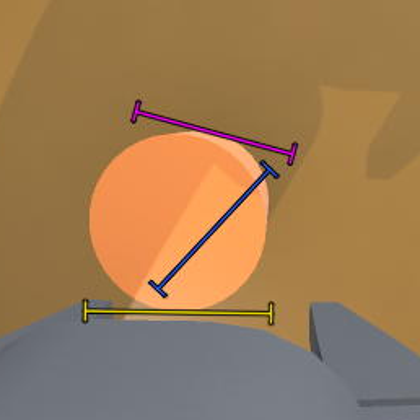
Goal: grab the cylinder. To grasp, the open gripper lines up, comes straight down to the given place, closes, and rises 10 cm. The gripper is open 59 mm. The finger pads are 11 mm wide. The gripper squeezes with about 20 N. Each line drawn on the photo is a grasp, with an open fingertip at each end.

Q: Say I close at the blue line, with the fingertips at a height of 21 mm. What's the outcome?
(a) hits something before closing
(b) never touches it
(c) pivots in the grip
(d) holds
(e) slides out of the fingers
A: d
